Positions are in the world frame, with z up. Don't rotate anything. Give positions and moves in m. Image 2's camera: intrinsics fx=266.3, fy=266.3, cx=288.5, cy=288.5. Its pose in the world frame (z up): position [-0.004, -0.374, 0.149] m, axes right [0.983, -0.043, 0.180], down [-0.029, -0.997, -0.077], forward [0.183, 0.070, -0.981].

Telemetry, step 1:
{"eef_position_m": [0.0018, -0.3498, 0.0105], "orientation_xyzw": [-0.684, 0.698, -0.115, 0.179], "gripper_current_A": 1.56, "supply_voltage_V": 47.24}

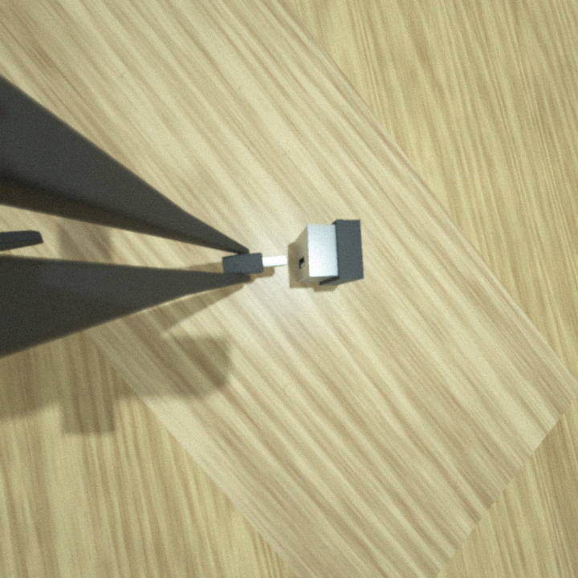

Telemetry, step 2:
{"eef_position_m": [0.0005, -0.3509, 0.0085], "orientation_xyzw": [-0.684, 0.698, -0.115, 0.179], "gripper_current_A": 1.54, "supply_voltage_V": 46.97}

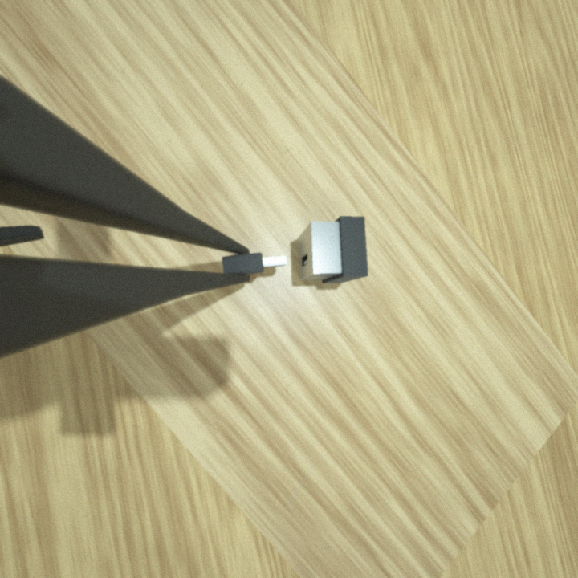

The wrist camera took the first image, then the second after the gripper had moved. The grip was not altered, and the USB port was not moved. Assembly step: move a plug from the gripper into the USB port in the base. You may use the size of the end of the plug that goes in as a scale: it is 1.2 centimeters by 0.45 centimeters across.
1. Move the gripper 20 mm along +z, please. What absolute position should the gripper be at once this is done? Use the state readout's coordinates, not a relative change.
[0.0005, -0.3509, 0.0285]

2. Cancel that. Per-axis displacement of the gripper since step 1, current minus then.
[-0.0013, -0.0011, -0.0020]
